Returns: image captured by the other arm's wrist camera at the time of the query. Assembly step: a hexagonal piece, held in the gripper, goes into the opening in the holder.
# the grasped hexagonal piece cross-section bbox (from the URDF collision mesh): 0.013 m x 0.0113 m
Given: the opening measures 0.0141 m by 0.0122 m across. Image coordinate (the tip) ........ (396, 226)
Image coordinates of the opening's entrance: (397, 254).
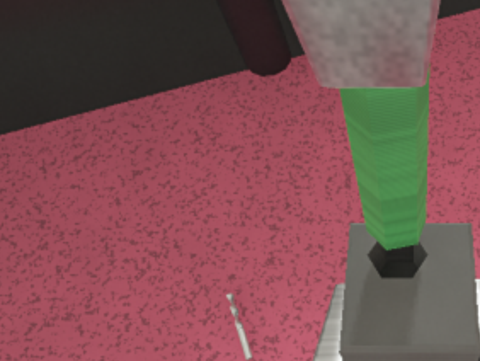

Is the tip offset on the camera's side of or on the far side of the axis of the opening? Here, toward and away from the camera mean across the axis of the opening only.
Far side
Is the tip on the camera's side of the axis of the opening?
No
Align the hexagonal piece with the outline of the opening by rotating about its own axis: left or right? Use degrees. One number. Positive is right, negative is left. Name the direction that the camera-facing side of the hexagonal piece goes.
-13
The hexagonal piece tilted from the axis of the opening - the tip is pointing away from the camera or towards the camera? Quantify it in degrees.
0°
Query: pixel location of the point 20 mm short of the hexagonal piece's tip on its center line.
(391, 158)
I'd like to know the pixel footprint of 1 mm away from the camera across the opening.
3.7
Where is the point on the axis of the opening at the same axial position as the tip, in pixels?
(395, 233)
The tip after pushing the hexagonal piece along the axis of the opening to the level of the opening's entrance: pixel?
(398, 247)
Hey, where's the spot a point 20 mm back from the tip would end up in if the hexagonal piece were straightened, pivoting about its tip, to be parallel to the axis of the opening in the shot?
(391, 158)
